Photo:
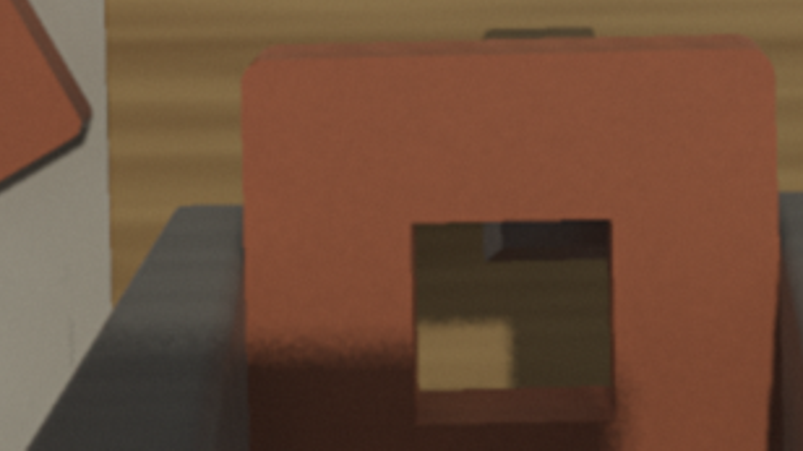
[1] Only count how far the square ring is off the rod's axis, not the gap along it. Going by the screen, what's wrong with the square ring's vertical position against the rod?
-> It's low

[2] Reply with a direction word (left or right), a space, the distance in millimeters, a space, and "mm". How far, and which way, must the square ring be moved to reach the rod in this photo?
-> right 3.5 mm
